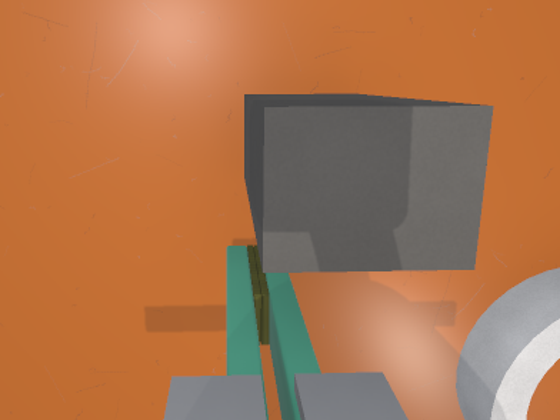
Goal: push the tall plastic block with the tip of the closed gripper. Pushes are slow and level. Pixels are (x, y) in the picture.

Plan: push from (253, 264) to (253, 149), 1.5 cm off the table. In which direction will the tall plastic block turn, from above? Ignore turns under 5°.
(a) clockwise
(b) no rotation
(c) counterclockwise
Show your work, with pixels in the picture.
In the picture, it goes mostly up.
The center of mass is at (324, 155). Projected to the push's height, it's at (307, 142).
The push's line passes left of the center of mass.
Pushing up, left of the center of mass, turns it clockwise.
Answer: a
